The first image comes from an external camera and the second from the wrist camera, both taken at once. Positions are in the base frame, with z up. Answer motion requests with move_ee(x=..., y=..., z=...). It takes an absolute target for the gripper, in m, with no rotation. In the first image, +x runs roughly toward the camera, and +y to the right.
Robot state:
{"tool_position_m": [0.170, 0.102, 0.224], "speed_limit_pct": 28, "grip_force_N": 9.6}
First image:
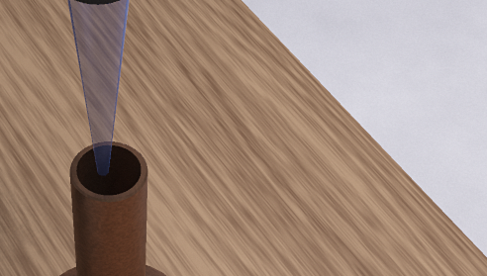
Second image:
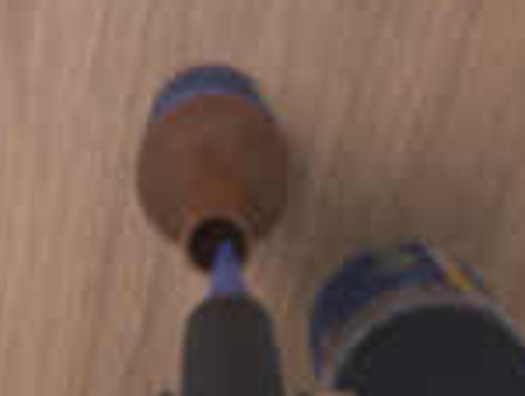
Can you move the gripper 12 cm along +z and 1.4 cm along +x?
move_ee(x=0.184, y=0.102, z=0.344)

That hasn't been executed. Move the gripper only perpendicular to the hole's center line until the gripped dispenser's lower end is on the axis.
move_ee(x=0.169, y=0.103, z=0.224)
